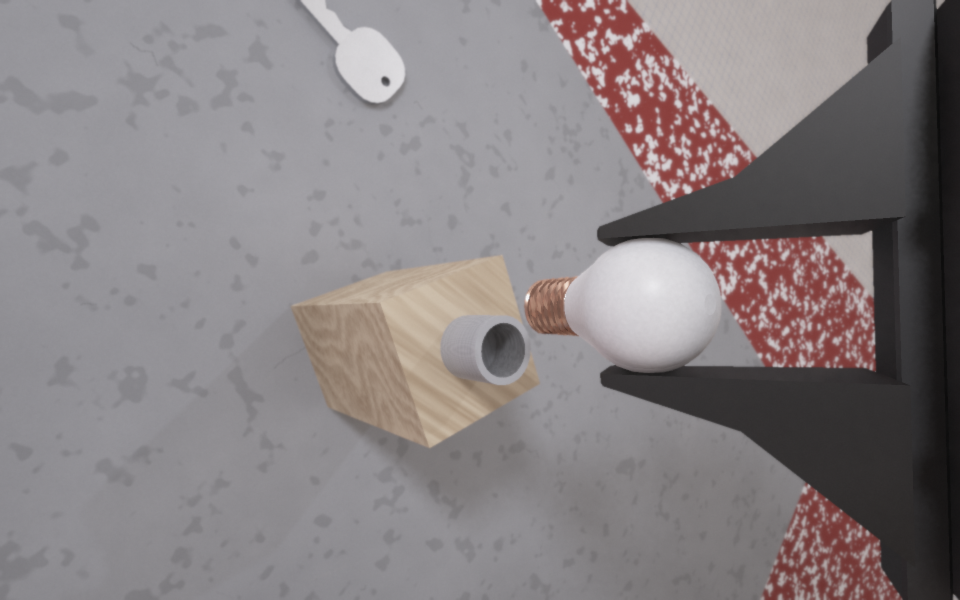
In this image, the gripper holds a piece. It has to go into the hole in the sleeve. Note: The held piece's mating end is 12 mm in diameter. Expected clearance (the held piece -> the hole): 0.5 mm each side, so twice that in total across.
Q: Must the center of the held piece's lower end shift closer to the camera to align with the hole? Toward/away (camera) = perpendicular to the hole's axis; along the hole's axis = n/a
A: no

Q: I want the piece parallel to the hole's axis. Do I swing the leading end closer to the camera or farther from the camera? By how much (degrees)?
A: farther, 3°

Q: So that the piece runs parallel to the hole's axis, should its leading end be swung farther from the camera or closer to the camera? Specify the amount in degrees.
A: farther, 3°

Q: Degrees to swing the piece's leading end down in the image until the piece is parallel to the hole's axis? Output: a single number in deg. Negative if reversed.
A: 0
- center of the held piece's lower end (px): [543, 306]
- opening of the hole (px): [503, 350]
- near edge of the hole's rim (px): [481, 349]
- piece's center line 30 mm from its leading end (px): [665, 305]
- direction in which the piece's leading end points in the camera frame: [-0.61, 0.02, 0.80]
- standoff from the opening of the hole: 15 mm
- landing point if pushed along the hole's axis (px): [500, 307]
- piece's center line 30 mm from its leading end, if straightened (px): [659, 304]
